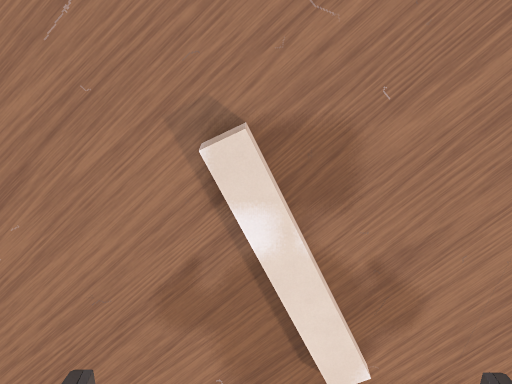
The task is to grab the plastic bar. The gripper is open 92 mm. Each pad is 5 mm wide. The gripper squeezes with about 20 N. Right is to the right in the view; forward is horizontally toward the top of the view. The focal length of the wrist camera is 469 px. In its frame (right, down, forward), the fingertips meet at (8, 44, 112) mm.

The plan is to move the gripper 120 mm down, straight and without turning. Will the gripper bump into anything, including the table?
No

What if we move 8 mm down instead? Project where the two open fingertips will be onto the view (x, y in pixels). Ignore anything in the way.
(107, 352) and (468, 355)

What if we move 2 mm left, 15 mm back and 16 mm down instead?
(111, 375) and (437, 378)

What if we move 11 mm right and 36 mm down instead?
(168, 289) and (465, 291)

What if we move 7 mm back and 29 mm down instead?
(128, 323) and (434, 325)

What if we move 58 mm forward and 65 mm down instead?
(136, 85) and (423, 86)

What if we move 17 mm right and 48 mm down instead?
(192, 269) and (468, 271)
